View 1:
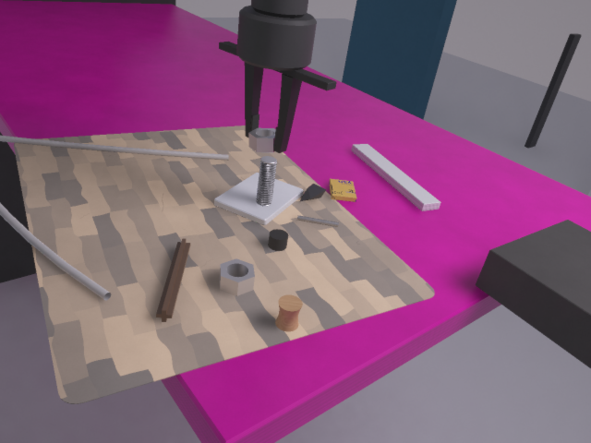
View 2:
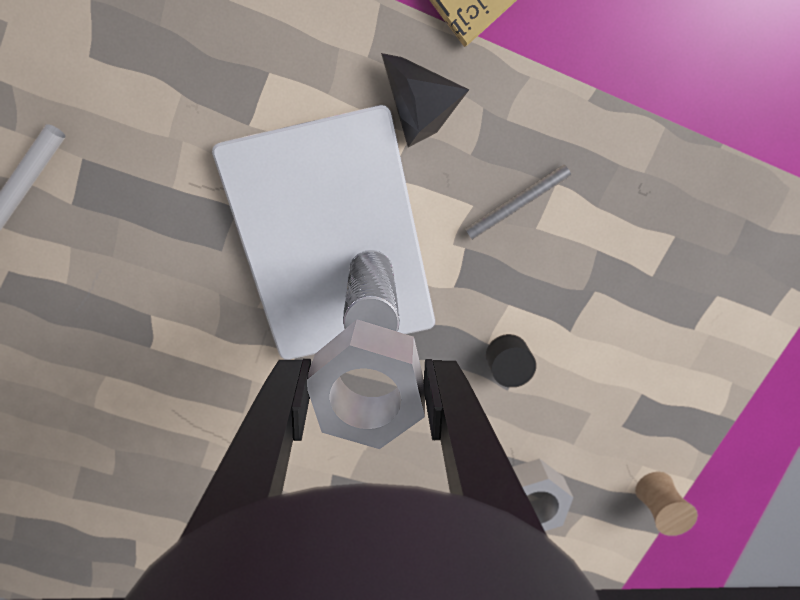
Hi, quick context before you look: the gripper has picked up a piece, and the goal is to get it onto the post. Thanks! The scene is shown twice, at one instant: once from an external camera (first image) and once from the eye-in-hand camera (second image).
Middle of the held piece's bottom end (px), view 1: [265, 147]
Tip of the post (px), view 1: [268, 159]
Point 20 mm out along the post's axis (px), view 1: [271, 139]
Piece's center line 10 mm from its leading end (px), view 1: [265, 136]
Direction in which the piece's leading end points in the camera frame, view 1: [-0.03, 0.86, 0.50]
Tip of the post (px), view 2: [371, 323]
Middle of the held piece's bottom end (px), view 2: [370, 369]
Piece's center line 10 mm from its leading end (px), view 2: [366, 391]
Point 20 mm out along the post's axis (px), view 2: [371, 356]
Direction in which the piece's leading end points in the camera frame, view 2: [0.05, -0.41, 0.91]
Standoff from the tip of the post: 13.9 mm
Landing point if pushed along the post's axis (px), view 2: [371, 345]
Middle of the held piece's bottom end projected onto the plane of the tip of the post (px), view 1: [263, 161]
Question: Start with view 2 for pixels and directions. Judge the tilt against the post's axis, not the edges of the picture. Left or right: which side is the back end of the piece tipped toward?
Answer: Left
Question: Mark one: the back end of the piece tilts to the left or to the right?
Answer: left
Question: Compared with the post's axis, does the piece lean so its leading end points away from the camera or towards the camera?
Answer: Towards
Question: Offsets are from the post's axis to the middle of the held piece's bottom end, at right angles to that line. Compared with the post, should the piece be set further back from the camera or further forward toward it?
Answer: Further forward
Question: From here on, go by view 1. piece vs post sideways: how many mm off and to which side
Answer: 4.6 mm, left
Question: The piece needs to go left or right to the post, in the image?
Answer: Right
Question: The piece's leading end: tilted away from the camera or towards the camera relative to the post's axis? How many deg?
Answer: Towards, 1°
